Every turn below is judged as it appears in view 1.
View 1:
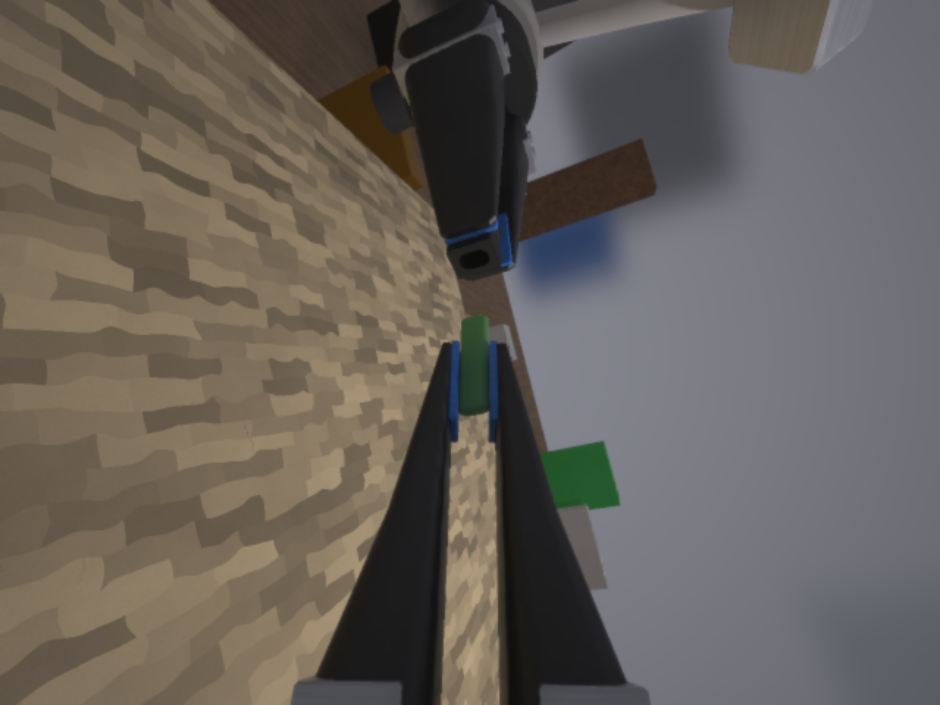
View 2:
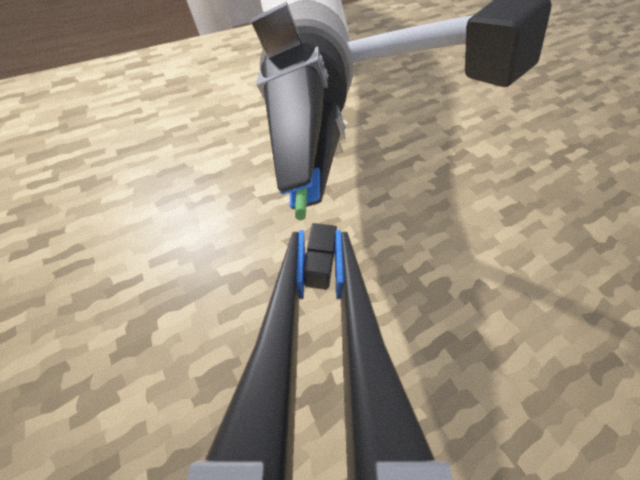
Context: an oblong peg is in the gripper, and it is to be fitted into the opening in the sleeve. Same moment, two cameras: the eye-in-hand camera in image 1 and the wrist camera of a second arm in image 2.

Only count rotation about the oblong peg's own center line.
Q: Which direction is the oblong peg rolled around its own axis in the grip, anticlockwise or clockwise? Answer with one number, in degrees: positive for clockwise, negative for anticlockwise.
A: -26.5
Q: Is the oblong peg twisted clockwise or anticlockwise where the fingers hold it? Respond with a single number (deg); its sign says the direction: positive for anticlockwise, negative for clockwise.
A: 26.5
